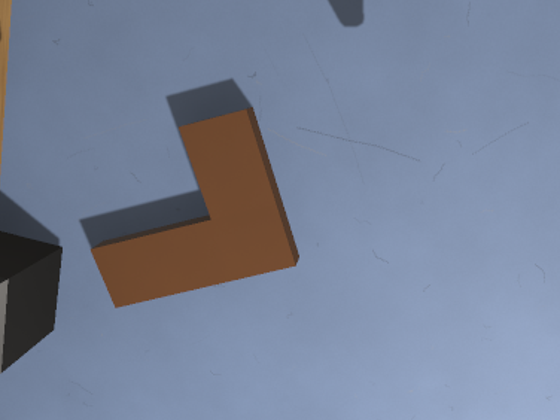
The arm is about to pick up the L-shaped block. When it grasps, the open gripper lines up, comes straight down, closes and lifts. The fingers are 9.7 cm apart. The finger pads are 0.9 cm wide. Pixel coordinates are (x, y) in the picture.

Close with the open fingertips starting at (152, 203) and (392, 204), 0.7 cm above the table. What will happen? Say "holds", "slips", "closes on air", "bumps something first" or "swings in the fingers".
holds
